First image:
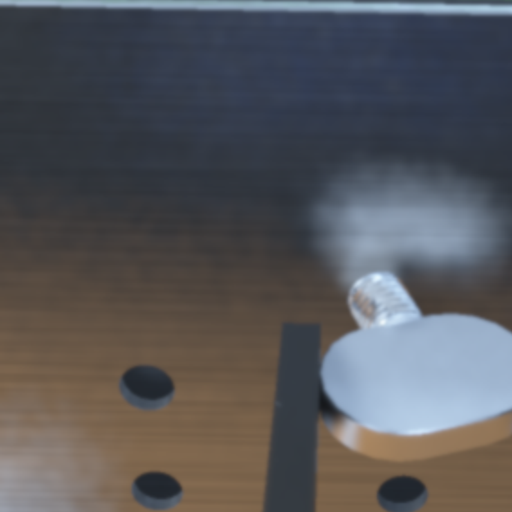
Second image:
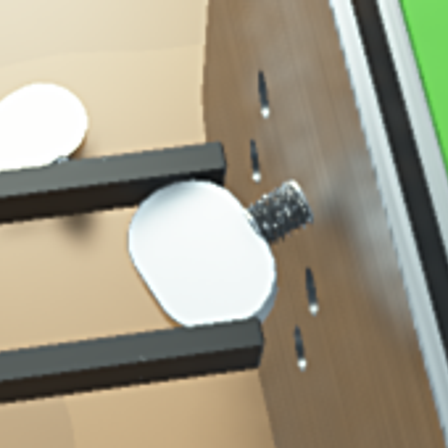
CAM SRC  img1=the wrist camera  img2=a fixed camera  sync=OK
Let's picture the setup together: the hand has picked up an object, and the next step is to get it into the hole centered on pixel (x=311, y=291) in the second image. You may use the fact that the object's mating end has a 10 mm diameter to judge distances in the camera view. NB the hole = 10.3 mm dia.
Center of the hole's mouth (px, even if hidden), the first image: (411, 392)
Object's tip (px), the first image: (374, 293)
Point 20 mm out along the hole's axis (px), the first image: (420, 460)
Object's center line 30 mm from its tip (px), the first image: (445, 414)
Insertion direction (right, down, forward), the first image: [0.00, -0.56, 0.83]
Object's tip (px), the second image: (302, 201)
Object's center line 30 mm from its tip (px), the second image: (171, 280)
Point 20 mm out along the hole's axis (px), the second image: (217, 307)
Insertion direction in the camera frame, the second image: [0.98, -0.17, 0.04]
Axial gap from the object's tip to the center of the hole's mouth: 2 mm
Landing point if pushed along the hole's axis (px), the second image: (314, 199)
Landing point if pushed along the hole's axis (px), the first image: (374, 286)
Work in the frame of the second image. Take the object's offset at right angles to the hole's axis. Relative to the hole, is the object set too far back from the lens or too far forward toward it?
Too far forward toward the lens, 15 mm.
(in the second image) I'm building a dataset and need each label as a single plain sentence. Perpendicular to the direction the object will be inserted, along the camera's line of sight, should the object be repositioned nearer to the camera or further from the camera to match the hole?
It should be repositioned further from the camera.
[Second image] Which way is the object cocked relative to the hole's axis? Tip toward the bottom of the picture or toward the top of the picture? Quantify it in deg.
Up, 21 degrees
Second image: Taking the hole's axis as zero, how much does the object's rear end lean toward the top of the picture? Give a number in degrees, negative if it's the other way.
-21
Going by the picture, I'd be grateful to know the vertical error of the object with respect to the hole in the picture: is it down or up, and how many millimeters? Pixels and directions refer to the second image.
Up, 18 mm
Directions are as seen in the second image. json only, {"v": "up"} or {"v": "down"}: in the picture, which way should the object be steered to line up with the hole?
{"v": "down"}
